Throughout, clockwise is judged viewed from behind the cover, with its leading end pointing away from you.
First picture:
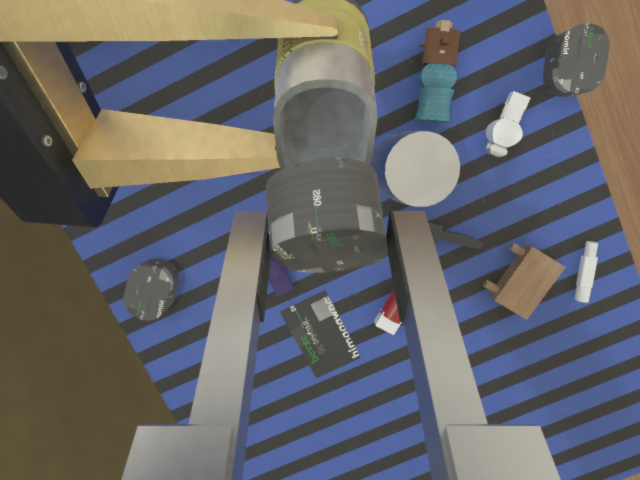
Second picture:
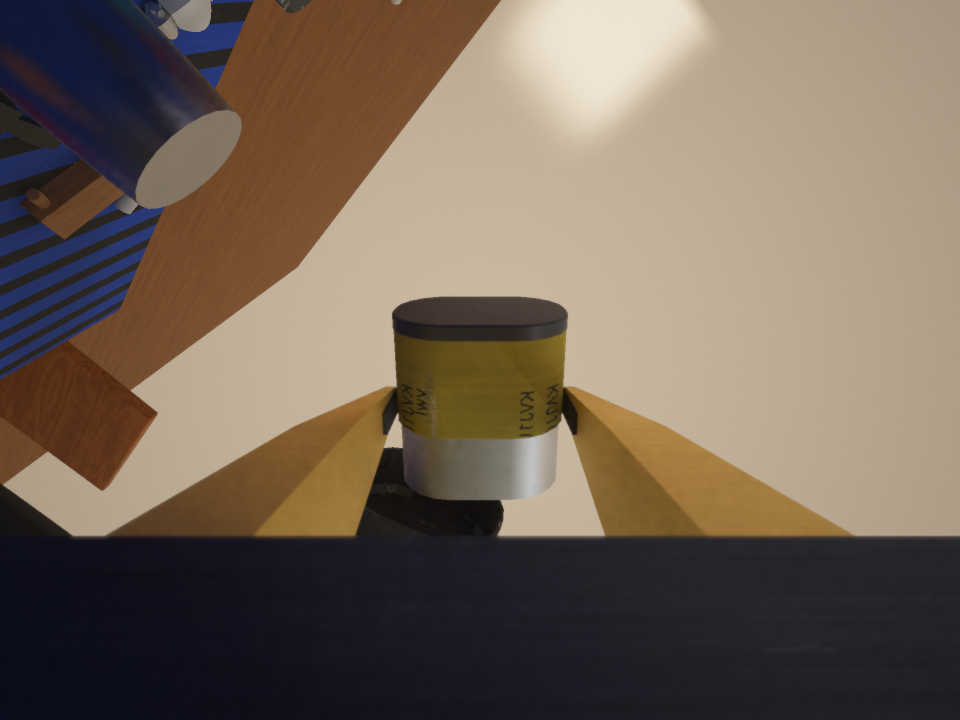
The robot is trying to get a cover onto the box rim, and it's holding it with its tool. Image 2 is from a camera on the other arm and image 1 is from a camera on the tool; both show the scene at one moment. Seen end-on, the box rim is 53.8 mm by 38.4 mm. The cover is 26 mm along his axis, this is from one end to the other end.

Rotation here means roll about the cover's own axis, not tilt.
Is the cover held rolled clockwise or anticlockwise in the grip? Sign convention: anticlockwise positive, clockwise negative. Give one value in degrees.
11
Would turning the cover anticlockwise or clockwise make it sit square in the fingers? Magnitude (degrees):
clockwise, 11°
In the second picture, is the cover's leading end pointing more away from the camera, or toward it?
toward
